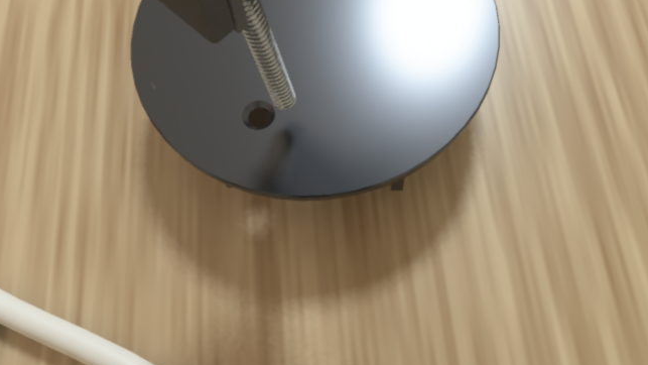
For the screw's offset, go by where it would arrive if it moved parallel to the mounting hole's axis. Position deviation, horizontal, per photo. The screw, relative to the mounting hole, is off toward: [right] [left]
Right
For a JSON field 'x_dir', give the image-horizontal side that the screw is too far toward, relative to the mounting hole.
right
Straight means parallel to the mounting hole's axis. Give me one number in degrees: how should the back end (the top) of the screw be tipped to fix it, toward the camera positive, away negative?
+8°
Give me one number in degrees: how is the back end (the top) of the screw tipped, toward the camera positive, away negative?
-8°
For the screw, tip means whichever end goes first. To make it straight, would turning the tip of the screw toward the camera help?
No
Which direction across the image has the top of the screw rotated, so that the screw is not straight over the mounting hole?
Left
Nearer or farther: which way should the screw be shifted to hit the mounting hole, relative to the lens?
Farther
